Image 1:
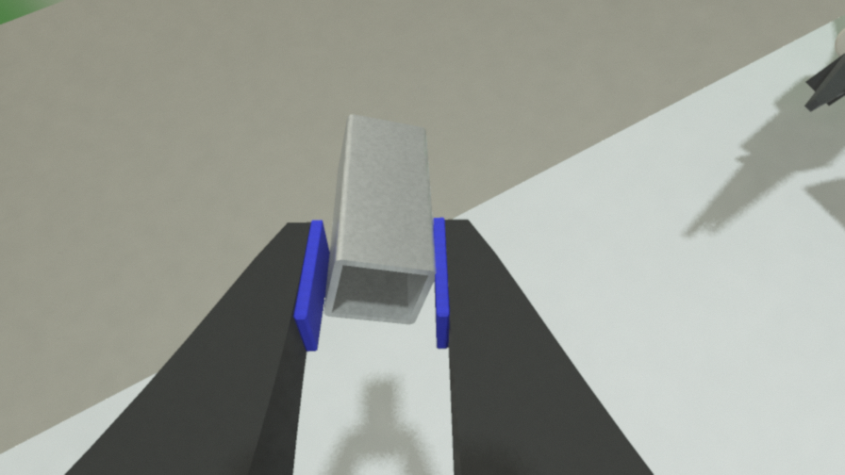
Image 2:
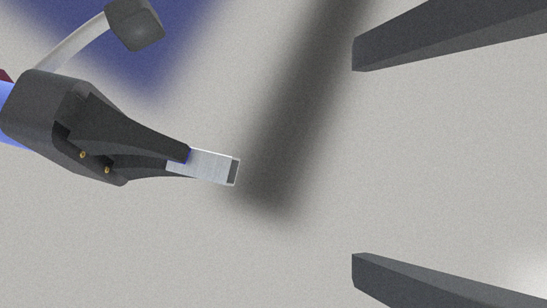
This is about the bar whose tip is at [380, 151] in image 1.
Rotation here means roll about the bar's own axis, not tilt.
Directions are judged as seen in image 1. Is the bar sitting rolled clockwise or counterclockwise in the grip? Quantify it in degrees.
Clockwise, 16°
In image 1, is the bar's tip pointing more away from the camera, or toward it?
Away
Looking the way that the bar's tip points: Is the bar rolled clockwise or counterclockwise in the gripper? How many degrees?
Clockwise, 16°
